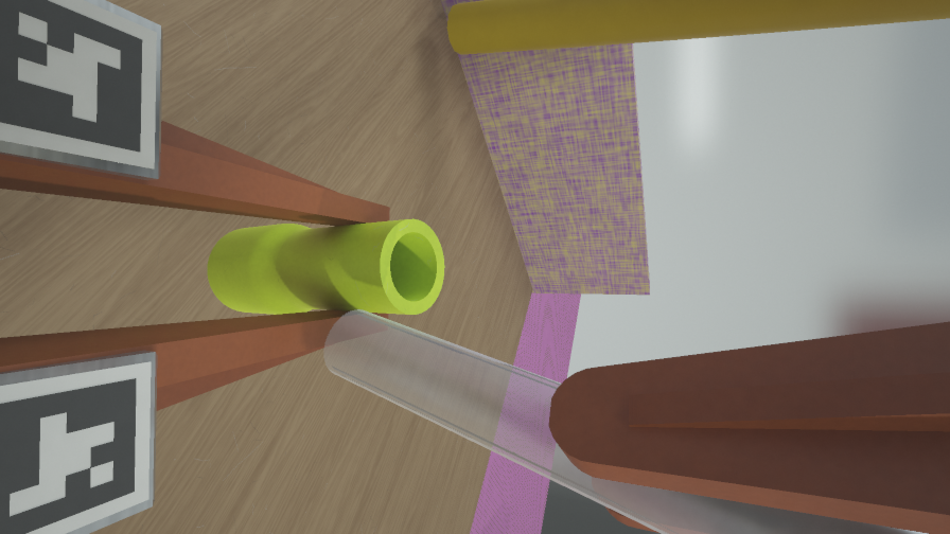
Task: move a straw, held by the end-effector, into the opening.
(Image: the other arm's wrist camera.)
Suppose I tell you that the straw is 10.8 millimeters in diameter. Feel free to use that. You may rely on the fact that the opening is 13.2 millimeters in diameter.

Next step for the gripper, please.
Tilt the straw's rear end 13° toward the top of the picture and 4° nearer to the camera, pivoting on its leading end. Shift the straw 13 mm toward the top of the picture and 16 mm further from the camera. Then guide it straight in.
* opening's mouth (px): (414, 266)
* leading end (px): (351, 342)
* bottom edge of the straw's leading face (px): (343, 375)
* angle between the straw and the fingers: 21°
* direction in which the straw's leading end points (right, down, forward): [-0.83, -0.22, 0.51]
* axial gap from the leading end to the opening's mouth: 1 mm
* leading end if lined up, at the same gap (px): (420, 266)
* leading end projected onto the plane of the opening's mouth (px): (345, 341)
